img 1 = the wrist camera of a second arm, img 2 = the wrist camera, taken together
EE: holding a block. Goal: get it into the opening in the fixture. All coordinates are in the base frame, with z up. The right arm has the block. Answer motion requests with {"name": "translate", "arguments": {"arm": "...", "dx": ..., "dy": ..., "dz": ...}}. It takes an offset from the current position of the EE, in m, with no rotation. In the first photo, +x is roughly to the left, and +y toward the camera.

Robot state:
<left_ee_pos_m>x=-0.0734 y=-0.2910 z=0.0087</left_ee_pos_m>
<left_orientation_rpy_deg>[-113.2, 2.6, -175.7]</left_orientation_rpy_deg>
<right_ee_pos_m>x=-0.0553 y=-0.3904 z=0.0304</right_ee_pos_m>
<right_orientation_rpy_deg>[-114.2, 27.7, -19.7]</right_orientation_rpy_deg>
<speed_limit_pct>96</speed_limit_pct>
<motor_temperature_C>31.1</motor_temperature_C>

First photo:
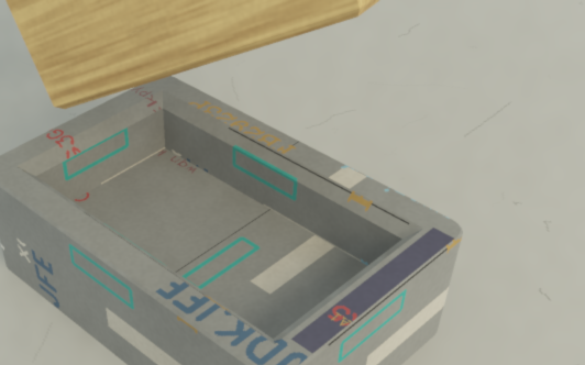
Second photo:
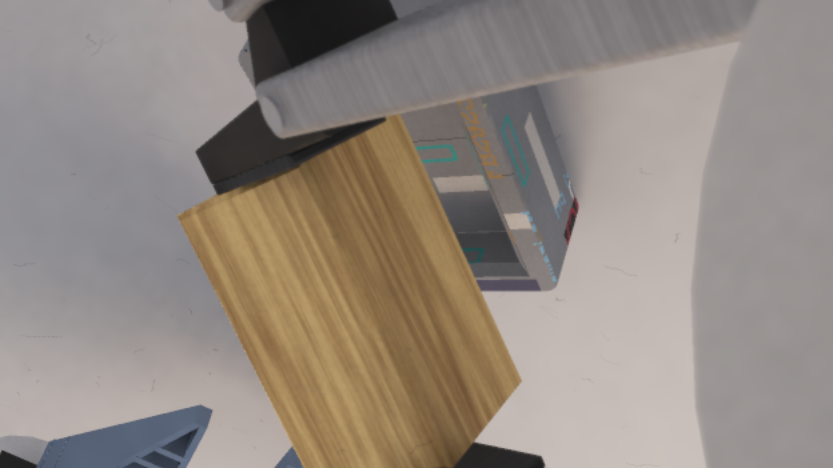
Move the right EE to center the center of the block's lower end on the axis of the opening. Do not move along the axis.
{"name": "translate", "arguments": {"arm": "right", "dx": 0.0033, "dy": 0.0058, "dz": 0.0000}}

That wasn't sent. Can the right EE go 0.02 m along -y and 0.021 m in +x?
{"name": "translate", "arguments": {"arm": "right", "dx": 0.0210, "dy": -0.0200, "dz": 0.0000}}
